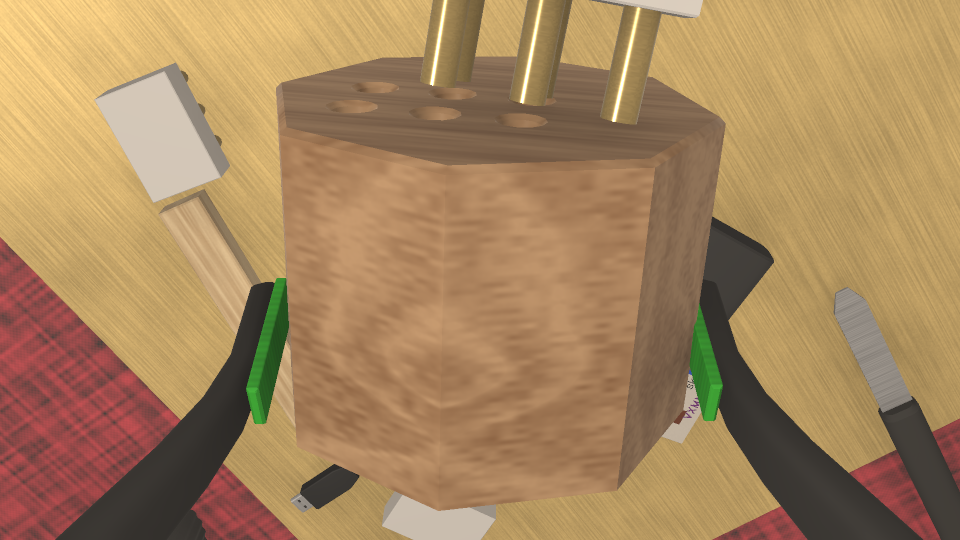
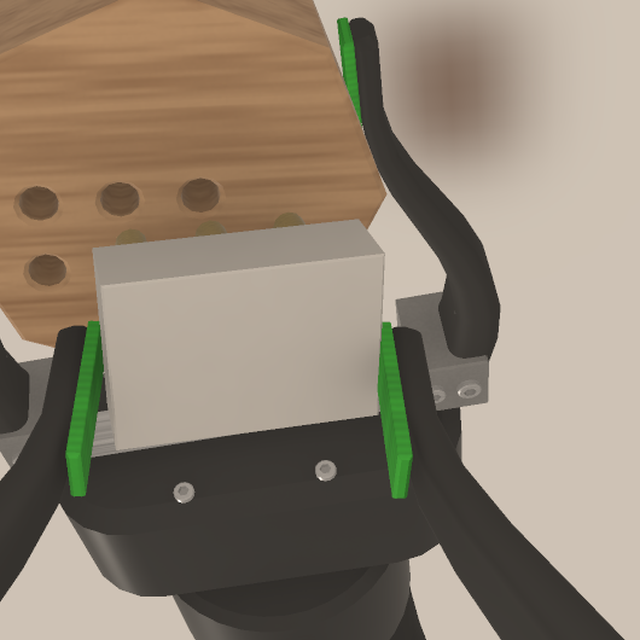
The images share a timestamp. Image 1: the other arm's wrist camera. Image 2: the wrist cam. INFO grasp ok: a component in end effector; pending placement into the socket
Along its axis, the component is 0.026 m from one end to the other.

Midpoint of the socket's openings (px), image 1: (444, 102)
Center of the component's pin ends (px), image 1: (531, 98)
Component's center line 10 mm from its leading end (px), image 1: (546, 23)
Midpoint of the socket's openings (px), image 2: (122, 236)
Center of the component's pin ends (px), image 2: (212, 271)
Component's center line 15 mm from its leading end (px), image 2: (231, 316)
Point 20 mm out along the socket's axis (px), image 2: (123, 315)
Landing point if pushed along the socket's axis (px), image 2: (210, 260)
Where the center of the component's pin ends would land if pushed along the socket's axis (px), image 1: (530, 119)
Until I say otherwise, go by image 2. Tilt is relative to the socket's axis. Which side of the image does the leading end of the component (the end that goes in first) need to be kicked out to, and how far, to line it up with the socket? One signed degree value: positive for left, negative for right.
-7°
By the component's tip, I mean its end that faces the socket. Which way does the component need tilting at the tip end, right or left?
Right
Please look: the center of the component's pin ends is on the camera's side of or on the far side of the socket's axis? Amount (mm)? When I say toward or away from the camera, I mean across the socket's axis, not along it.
5 mm to the far side
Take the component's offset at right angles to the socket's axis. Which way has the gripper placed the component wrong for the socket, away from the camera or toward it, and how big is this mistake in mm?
Away from the camera, 5 mm.
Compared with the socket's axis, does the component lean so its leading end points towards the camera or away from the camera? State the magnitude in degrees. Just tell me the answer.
9 deg away
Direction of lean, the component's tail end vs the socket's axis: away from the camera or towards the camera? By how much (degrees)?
9 deg towards
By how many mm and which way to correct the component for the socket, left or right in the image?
13 mm left
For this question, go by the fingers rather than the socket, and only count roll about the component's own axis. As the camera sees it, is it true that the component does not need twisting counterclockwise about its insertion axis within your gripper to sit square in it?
Yes
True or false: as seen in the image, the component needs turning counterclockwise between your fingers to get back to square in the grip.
False
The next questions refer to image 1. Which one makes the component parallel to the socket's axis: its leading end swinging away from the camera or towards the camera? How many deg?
8 deg away
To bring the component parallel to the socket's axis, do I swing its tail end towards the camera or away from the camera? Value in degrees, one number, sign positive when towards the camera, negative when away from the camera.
8
